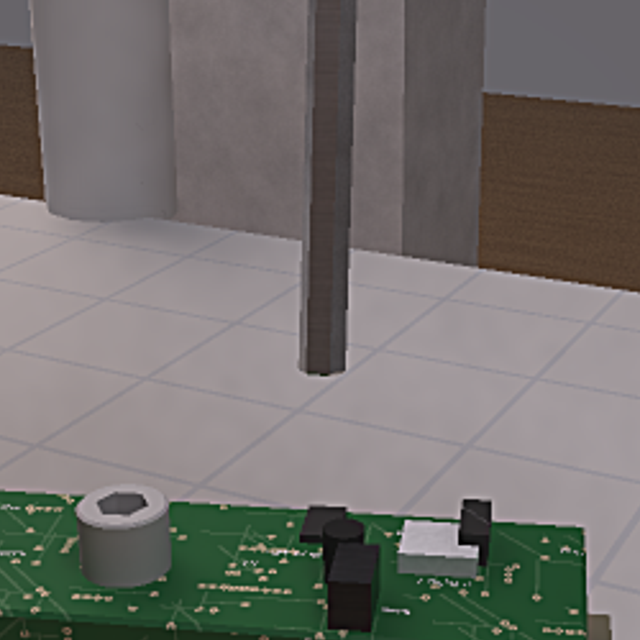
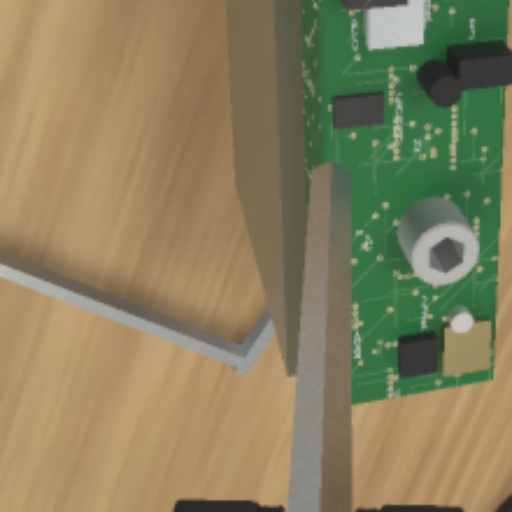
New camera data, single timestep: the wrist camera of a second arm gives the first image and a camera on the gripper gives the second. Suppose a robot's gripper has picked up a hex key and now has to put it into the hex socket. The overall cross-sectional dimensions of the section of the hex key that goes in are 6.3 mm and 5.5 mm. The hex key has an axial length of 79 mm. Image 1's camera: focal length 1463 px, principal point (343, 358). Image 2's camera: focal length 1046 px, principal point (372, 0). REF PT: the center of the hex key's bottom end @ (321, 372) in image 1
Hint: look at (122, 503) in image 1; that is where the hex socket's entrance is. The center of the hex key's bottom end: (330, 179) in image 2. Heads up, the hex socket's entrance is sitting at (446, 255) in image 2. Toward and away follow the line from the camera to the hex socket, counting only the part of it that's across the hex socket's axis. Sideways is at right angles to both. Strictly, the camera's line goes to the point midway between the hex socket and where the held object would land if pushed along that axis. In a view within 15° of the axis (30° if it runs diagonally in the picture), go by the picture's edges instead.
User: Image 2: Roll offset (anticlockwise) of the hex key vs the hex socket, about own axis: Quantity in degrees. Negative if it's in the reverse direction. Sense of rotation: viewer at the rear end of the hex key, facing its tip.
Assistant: -3
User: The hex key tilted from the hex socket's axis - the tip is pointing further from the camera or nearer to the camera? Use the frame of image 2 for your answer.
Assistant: further
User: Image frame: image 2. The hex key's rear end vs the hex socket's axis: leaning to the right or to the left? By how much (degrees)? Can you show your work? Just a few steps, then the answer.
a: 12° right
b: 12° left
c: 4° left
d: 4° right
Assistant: Tip at (330, 179)
50 mm back along its center line: (321, 440)
If it were straight, that would be at (443, 429)
The difference has a component of 112.1 px to the left
At about 10.72 px/mm, that's 112.1 / 10.72 = 10.5 mm
Its rear end leans asin(10.5 / 50) = 12° that way, so its tip points to the right
Answer: b
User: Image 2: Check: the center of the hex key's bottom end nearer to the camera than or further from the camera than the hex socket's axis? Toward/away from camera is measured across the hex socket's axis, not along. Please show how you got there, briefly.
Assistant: Image 2: tip at (330, 179), hex socket at (446, 255)
Image 1: tip at (321, 372), hex socket at (122, 503)
Let g be the gap along the axis, d the offset away from image 2's camera, and s the offset to the right in image 2
s ≈ -9.9 mm
In image 2 it looks -16.8 mm out along the axis: 0.61 g + 0.79 d + 0.04 s = -16.8
In image 1 it looks 15.0 mm out along the axis: 0.89 g - 0.05 d - 0.46 s = 15.0
Solving: g = 10.1 mm, d = -28.6 mm
Answer: nearer
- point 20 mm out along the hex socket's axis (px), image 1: (112, 354)
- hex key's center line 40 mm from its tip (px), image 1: (330, 64)
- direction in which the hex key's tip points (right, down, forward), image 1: [-0.03, 0.99, 0.16]
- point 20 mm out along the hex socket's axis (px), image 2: (490, 331)
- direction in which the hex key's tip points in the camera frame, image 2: [-0.02, -0.33, 0.95]
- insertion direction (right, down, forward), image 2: [-0.25, -0.32, 0.91]
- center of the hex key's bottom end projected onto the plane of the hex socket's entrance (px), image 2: (316, 147)
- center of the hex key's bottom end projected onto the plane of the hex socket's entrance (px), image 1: (322, 442)
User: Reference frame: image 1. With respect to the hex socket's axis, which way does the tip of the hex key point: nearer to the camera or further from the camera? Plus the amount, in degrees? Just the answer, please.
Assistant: nearer, 13°
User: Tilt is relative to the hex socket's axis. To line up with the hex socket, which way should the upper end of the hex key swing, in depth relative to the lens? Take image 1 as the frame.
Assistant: Toward the lens
